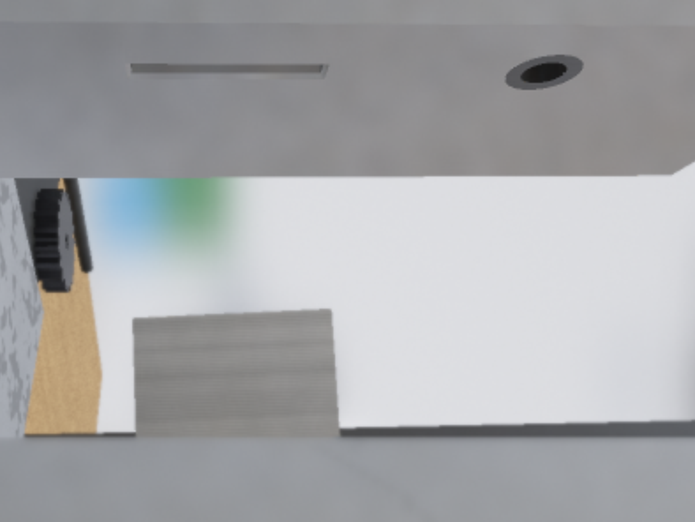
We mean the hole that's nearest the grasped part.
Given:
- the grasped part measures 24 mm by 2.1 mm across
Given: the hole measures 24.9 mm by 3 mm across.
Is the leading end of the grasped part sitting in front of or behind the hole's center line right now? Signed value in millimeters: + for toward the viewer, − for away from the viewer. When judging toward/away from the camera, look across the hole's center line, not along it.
+3.9
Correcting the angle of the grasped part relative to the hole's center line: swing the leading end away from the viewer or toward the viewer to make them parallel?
toward
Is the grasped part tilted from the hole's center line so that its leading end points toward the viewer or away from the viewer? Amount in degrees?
3° away
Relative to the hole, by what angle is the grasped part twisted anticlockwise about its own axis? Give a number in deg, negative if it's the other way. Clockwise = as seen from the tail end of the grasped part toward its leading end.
+3
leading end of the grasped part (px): (232, 314)
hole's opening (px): (227, 71)
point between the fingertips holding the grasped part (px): (240, 469)
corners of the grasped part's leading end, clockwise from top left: (132, 317), (331, 308), (329, 312), (134, 321)
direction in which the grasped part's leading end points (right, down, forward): [-0.05, -0.99, 0.14]
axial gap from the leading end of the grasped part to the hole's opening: 32.6 mm
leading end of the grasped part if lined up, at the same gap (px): (232, 319)
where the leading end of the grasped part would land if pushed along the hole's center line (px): (226, 57)
